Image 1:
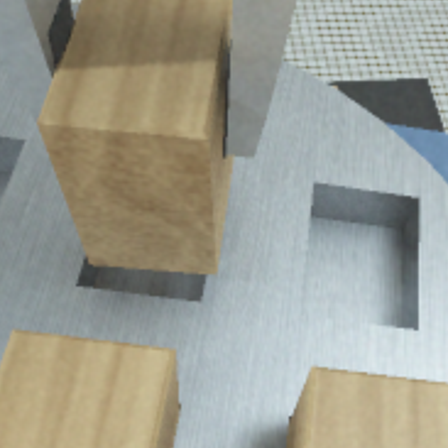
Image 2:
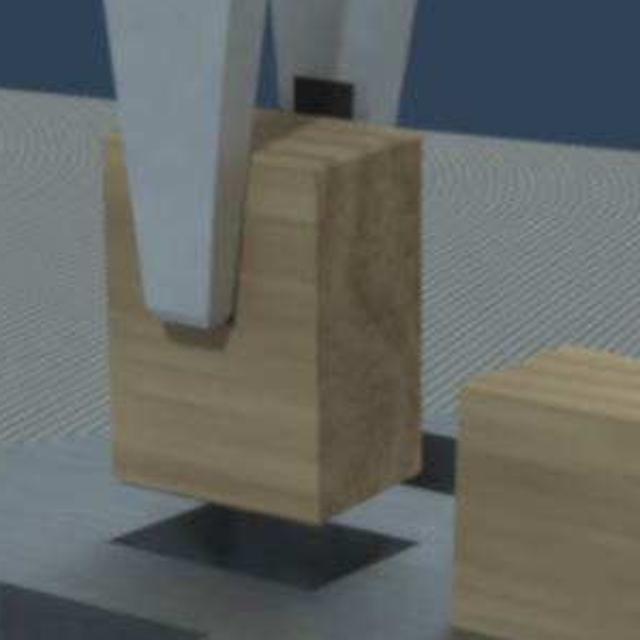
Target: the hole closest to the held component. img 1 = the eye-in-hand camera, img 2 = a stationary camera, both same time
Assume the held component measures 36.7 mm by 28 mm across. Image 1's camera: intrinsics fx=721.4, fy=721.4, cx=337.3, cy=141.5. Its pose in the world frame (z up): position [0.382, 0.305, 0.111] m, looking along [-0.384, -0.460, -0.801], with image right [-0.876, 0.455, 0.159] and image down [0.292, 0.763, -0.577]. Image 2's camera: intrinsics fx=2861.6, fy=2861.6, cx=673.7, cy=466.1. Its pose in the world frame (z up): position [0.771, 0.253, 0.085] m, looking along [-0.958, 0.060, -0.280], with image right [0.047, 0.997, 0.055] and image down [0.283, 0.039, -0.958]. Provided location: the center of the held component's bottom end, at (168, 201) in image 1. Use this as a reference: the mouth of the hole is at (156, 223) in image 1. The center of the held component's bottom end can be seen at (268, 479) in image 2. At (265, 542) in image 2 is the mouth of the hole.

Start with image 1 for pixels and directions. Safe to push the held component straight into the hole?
No. Swing the held component's upper end 2.8 degrees right, pivoting on its bottom. Move the held component 3 mm left and 1 mm closer to the camera. Then push it straight in.
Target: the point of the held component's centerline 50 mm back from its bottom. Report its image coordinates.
(146, 59)
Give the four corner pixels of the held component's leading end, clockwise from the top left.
(128, 137), (232, 147), (213, 272), (95, 263)
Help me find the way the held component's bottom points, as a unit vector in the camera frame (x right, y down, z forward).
[-0.11, 0.58, 0.80]
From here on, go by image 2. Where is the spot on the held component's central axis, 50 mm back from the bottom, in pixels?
(263, 154)
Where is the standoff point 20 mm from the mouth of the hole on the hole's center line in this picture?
(267, 414)
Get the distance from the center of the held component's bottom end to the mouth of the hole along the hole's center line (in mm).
9 mm
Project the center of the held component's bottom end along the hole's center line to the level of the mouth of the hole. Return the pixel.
(268, 535)
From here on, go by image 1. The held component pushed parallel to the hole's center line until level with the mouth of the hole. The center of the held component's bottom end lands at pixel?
(169, 219)
